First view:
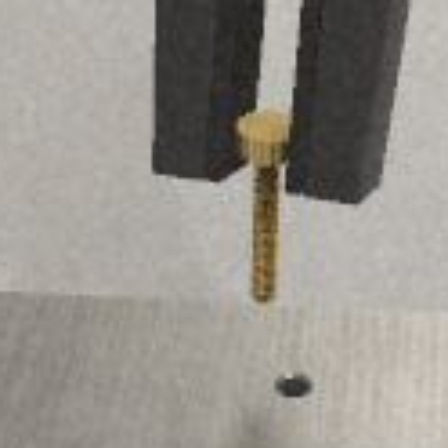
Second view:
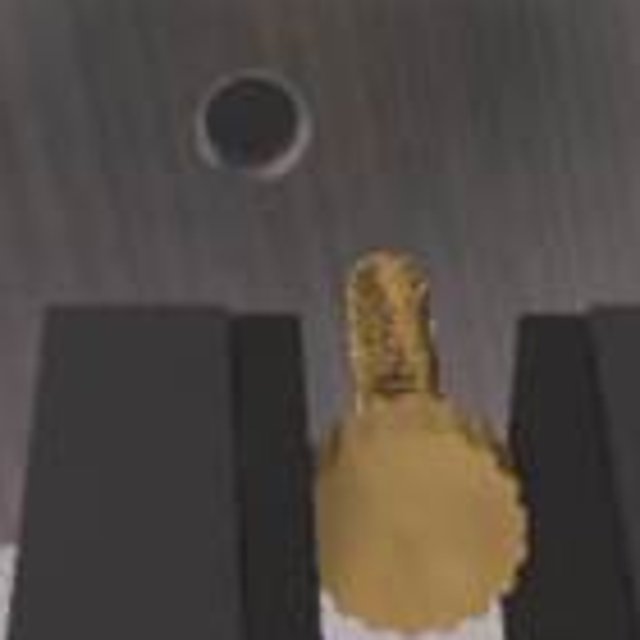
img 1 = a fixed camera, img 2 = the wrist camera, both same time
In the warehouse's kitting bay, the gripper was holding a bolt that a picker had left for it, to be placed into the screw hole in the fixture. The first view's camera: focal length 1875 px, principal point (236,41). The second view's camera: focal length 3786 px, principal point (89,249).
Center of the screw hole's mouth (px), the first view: (293,385)
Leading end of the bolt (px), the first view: (263,297)
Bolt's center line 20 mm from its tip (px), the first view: (268,146)
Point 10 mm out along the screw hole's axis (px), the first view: (293,312)
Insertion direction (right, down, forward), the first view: [0.02, 0.89, 0.46]
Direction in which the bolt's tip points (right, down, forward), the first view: [-0.02, 0.88, 0.47]
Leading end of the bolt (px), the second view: (386,289)
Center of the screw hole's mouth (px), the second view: (252,125)
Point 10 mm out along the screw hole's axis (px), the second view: (263,206)
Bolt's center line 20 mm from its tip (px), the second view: (410,501)
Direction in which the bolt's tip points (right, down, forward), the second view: [0.04, -0.33, 0.94]
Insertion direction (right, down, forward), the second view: [0.00, -0.32, 0.95]
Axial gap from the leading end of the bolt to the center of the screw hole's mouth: 8.7 mm
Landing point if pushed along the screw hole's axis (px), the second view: (369,214)
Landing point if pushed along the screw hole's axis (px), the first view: (264,359)
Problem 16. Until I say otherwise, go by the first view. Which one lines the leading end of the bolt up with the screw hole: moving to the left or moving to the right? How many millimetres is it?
Right, 3.4 mm
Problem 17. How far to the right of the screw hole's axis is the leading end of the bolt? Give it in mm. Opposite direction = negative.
-3.4
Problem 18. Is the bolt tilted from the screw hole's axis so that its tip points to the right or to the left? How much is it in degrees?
Left, 2°
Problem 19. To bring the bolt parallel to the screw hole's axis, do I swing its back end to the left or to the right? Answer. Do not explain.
Left
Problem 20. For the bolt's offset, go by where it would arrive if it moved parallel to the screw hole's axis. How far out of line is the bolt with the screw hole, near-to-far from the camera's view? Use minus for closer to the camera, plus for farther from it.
+4.8 mm
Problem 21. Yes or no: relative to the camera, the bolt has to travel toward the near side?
Yes
